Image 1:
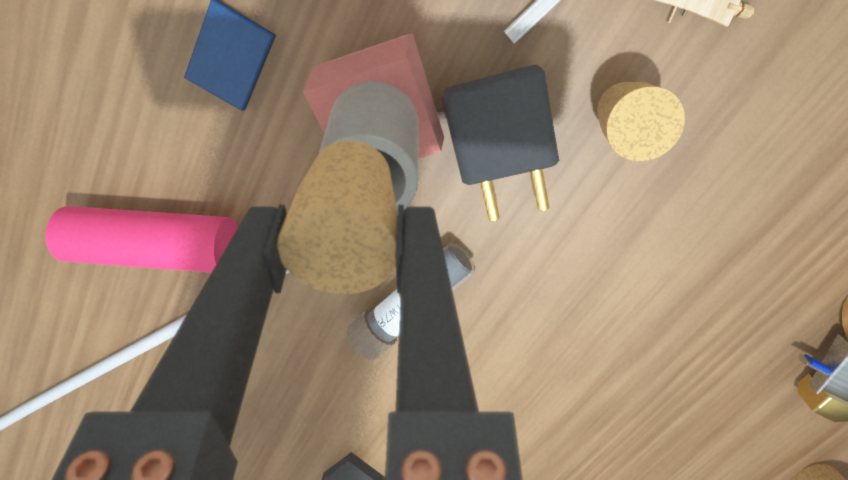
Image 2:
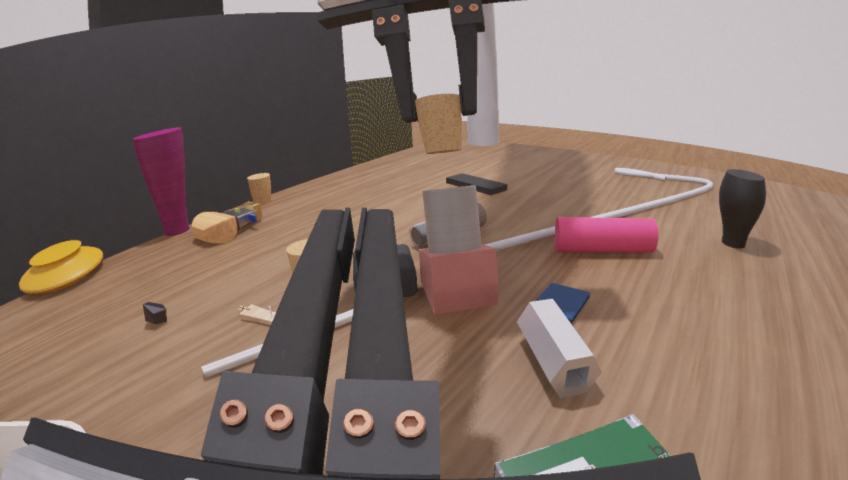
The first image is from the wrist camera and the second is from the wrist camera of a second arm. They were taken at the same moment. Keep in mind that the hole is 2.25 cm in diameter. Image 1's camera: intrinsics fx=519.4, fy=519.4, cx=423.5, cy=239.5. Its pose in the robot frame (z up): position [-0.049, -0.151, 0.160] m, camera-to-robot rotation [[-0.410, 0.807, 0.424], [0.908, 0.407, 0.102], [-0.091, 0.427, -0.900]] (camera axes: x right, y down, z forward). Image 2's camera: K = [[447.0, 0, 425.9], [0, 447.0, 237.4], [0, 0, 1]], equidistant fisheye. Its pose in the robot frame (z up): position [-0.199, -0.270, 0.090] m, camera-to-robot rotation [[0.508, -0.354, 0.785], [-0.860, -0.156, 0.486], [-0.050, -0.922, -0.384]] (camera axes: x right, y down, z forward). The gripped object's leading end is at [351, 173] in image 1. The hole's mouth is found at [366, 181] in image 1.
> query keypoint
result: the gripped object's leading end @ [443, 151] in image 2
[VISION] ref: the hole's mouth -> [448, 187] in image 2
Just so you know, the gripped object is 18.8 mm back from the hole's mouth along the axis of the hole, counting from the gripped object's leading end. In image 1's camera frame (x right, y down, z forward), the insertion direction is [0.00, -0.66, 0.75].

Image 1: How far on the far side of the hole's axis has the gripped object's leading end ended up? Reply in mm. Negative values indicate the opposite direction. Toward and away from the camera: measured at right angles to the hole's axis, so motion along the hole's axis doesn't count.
-14.7
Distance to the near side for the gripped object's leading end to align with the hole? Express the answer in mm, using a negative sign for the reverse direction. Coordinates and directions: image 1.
-14.7
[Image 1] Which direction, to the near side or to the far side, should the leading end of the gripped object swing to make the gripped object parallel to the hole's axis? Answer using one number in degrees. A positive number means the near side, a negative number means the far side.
0
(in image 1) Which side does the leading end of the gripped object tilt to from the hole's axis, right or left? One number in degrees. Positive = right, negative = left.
0
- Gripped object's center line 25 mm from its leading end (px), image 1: [340, 243]
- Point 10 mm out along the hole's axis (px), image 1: [363, 202]
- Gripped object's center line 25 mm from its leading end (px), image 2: [438, 104]
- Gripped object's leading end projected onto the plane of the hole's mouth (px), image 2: [447, 188]
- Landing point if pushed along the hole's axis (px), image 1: [359, 133]
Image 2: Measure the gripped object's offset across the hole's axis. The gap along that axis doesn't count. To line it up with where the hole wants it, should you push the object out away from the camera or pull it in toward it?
Push out
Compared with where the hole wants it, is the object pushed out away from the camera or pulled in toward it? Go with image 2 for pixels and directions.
Pulled in
